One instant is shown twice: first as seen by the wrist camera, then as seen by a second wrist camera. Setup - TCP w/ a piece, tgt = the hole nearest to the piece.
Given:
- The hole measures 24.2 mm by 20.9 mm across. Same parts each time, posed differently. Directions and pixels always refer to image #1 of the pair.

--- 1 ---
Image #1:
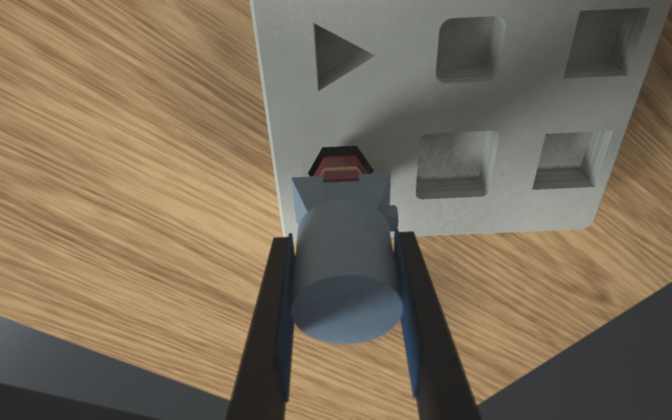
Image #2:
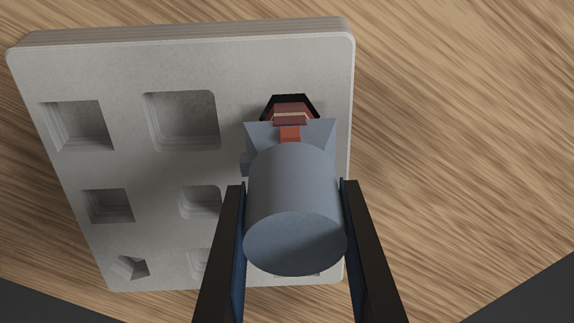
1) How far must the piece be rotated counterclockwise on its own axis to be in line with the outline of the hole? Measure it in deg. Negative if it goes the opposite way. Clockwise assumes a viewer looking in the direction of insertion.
0
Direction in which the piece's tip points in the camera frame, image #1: [-0.01, -0.59, 0.81]
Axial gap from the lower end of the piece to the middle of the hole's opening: 4.1 mm

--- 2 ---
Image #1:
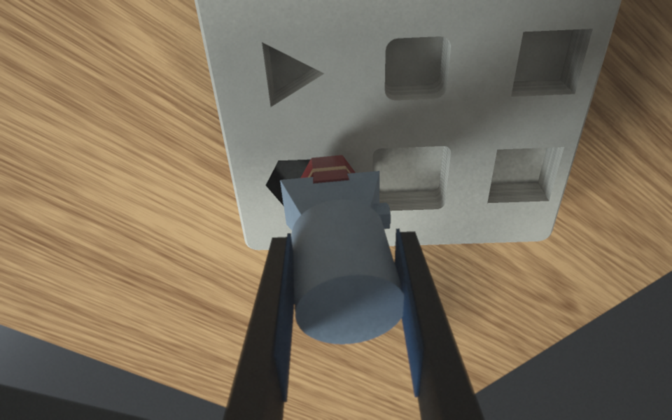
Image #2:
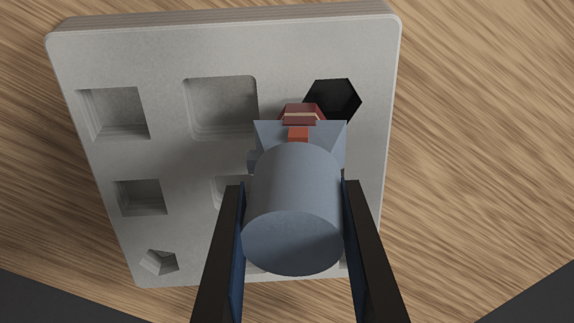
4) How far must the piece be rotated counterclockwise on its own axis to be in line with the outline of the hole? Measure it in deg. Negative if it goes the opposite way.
0
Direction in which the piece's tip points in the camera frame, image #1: [-0.10, -0.59, 0.80]
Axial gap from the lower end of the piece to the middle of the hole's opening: 4.7 mm

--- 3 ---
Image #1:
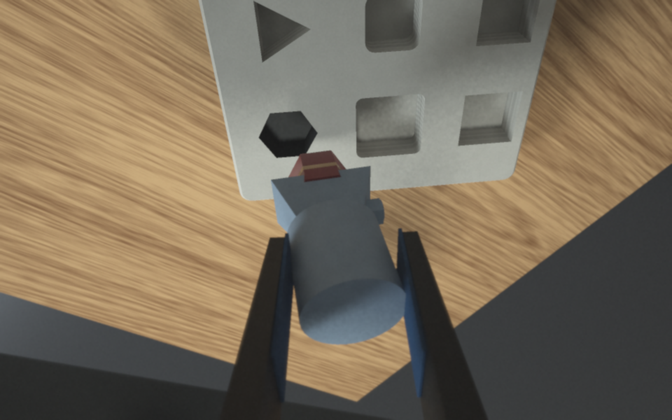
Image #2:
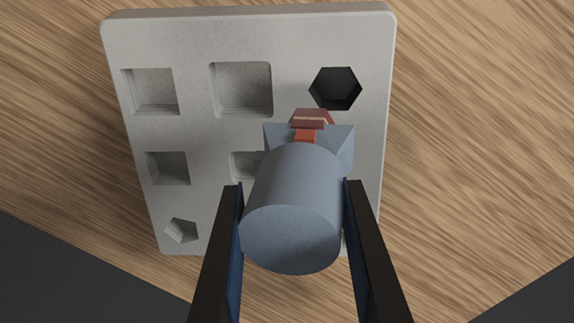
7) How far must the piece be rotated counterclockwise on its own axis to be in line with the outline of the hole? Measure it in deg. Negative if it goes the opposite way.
0
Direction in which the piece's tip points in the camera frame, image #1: [-0.18, -0.62, 0.76]
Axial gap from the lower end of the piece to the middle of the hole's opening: 31.8 mm

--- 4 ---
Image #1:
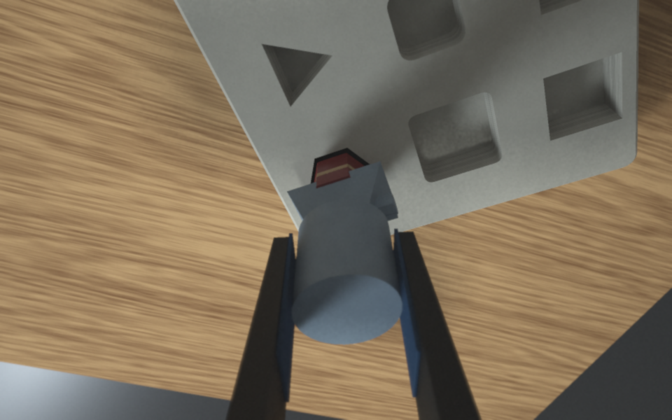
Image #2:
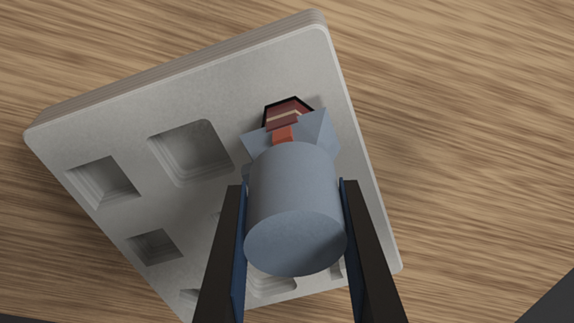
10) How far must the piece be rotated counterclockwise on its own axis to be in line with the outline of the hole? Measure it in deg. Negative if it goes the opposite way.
0
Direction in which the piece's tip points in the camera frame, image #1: [-0.01, -0.59, 0.81]
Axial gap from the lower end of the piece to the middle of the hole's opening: 0.2 mm
